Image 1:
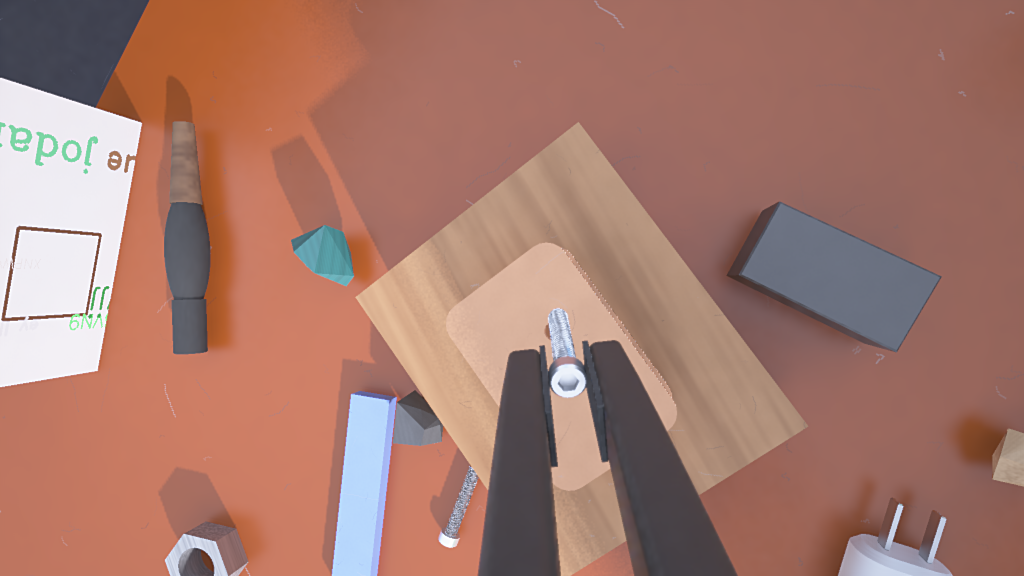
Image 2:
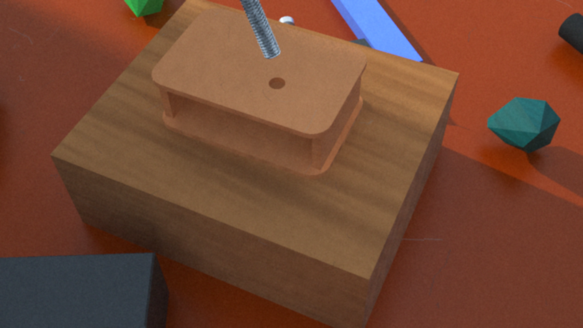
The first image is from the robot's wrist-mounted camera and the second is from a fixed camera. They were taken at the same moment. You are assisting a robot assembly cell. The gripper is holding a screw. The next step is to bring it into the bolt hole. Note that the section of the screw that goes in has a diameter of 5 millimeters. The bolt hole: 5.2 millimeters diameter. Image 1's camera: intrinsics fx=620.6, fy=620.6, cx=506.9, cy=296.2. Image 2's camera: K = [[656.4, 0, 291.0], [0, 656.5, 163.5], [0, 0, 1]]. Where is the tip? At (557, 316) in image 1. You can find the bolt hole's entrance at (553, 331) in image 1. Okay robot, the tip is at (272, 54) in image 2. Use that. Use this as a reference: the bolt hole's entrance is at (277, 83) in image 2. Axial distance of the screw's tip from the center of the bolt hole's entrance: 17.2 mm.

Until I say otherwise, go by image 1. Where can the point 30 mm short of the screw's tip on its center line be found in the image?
(567, 377)

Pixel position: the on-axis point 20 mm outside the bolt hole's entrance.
(543, 337)

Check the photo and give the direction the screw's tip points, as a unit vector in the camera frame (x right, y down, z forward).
[0.01, -0.38, 0.93]

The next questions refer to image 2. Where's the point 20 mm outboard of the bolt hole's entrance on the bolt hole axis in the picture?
(274, 33)

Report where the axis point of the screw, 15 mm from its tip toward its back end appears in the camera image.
(253, 8)

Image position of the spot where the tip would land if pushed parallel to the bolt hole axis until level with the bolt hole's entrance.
(275, 96)

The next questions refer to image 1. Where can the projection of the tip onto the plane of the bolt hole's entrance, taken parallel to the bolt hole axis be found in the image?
(565, 313)

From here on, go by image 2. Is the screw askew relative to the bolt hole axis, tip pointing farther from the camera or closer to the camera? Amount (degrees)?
Closer, 14.6 degrees

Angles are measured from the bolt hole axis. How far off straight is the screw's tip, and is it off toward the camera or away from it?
14.6°, toward the camera

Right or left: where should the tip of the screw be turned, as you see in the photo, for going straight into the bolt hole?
left

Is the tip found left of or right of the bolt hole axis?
Left

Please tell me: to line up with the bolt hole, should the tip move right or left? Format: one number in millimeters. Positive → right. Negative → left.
0.8

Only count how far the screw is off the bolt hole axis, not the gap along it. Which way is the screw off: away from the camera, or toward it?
toward

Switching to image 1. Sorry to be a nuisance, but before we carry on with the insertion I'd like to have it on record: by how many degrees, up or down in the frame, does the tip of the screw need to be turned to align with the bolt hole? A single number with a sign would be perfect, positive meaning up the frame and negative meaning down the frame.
-20.6°

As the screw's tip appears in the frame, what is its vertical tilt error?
Tip tilted up
